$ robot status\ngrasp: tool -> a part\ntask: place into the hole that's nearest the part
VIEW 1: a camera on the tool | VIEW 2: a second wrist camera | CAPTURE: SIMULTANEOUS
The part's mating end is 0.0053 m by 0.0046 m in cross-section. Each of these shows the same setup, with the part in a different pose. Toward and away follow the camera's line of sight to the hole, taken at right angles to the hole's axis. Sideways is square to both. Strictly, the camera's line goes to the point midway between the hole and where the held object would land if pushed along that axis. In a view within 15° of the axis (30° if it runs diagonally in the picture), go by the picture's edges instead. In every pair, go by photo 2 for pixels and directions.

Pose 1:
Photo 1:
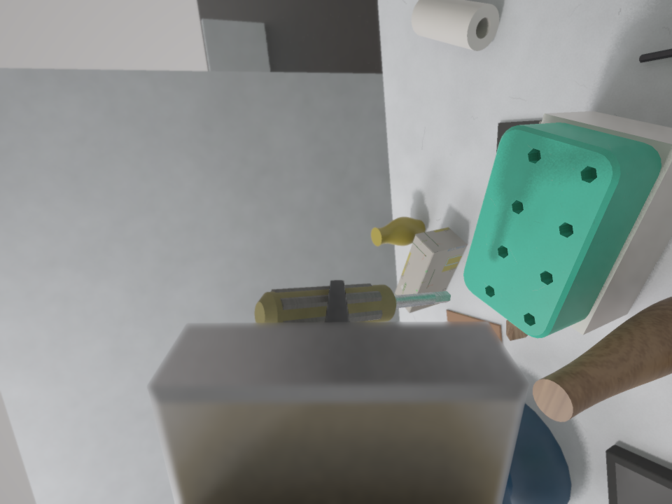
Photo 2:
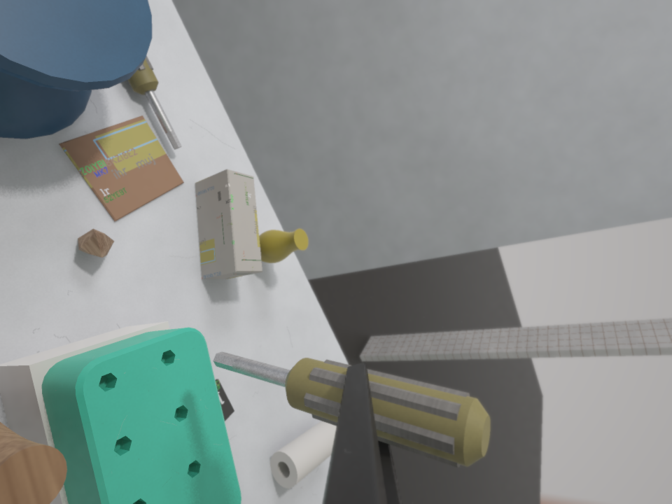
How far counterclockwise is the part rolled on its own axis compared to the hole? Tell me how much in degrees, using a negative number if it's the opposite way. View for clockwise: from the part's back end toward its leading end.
-6.1

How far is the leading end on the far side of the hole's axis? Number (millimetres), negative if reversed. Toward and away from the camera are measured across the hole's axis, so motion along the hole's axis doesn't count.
4

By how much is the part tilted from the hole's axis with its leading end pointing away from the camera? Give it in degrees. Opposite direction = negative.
-3.4

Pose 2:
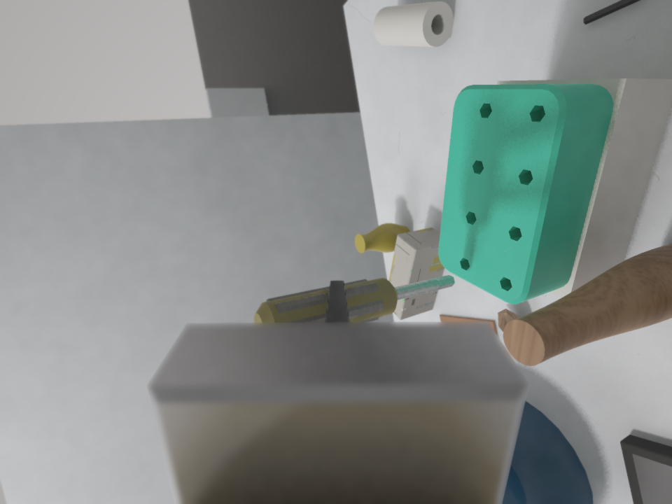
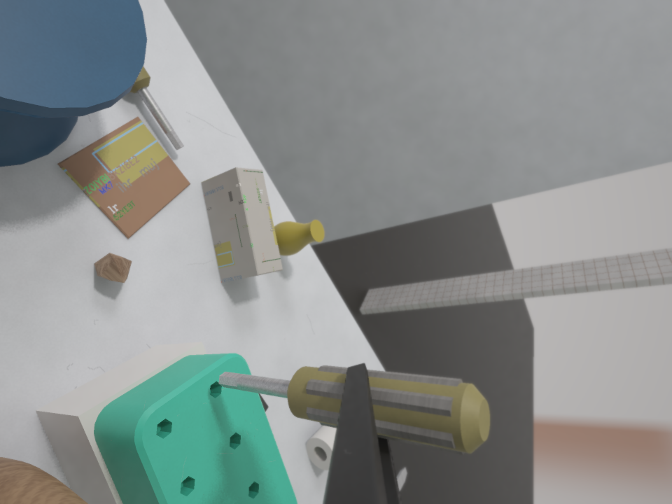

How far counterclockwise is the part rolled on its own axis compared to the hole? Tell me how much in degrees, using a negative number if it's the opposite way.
1.7

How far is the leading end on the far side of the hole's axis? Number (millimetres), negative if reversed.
-4

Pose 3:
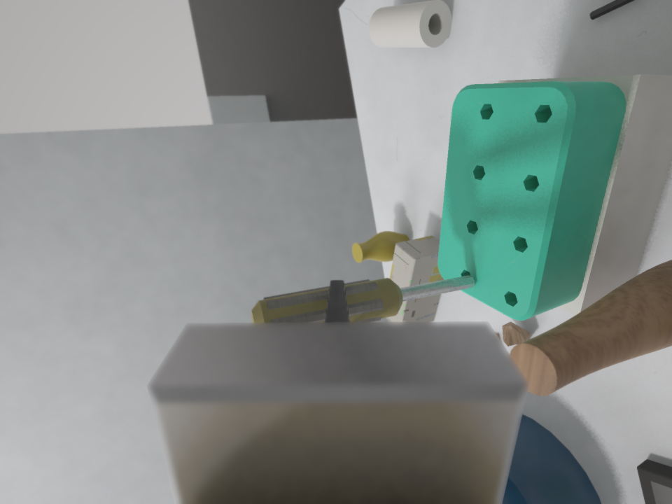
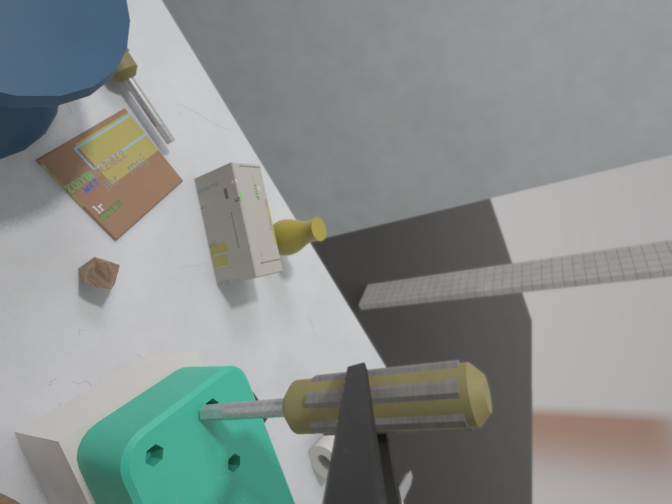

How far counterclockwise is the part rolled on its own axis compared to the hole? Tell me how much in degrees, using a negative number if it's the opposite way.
8.1

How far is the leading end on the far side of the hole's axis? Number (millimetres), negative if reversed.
-3

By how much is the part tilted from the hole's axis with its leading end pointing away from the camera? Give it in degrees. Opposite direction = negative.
-6.9

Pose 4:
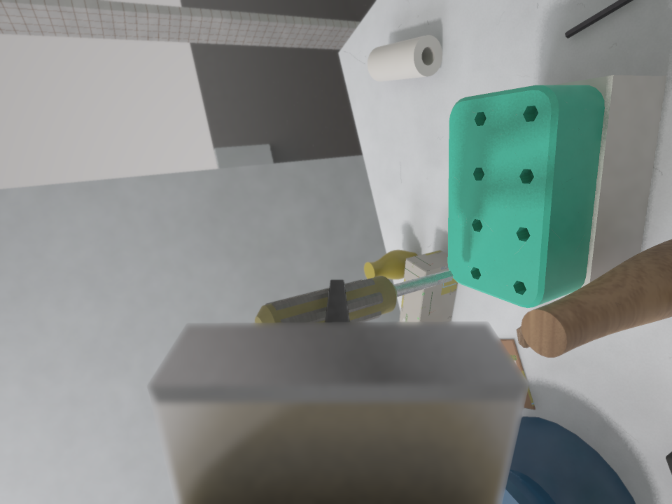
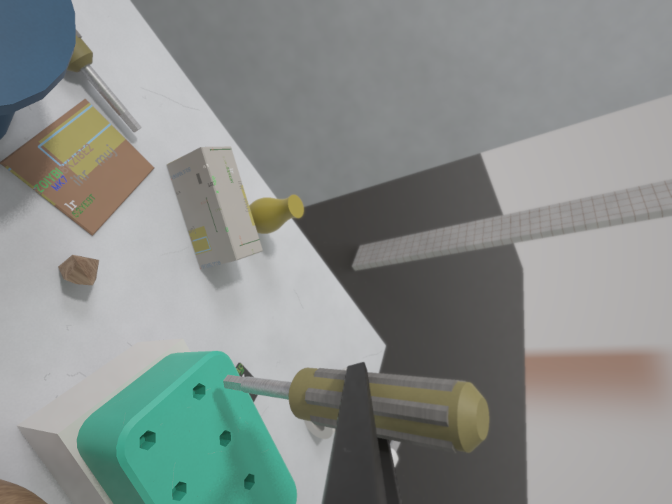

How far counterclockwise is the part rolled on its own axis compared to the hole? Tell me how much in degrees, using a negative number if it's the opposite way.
11.7

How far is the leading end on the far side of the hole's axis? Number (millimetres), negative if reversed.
4

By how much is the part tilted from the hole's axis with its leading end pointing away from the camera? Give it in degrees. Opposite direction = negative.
1.8

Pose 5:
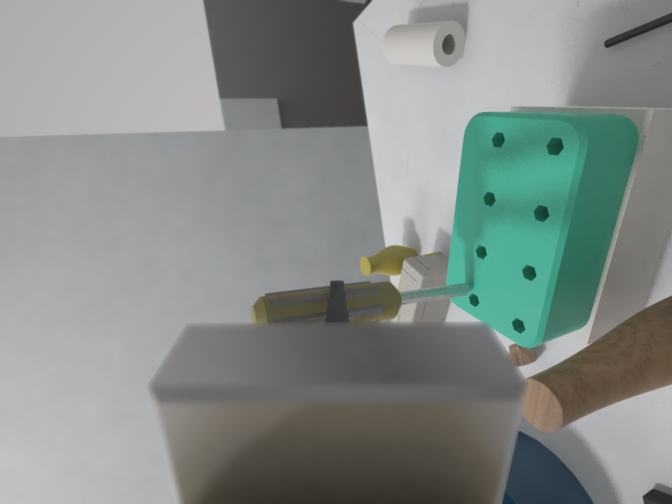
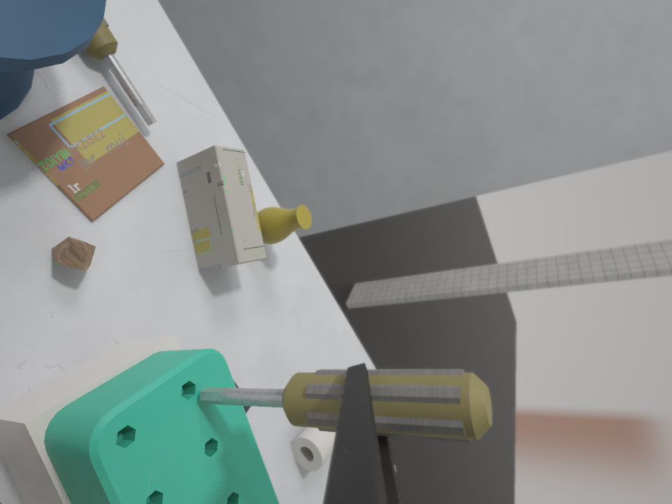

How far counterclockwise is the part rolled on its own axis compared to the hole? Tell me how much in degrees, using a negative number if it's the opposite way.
-0.5

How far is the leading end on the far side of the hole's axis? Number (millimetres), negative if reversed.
5

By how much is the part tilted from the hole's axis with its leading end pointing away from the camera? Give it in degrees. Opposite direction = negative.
-5.9

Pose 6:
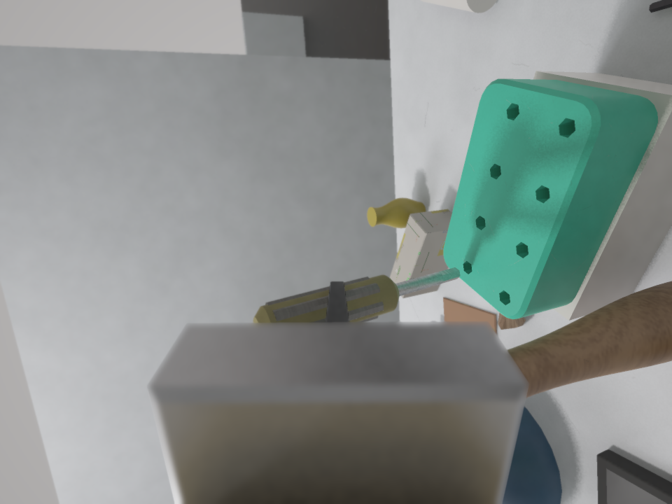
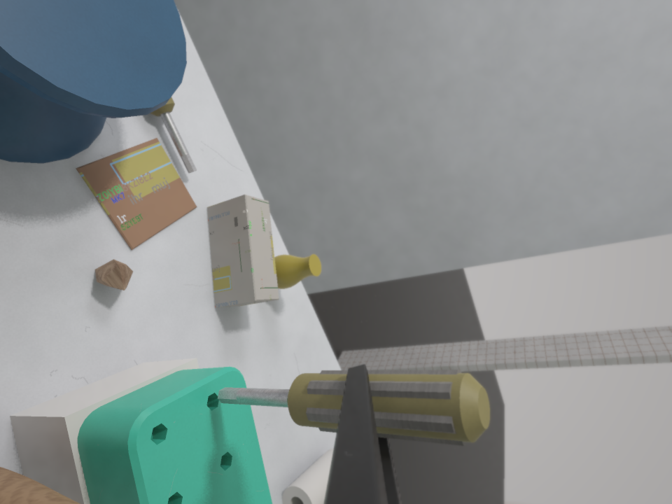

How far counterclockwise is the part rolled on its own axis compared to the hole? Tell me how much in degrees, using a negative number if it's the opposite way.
-0.3

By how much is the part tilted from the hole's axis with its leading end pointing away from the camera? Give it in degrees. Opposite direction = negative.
4.8
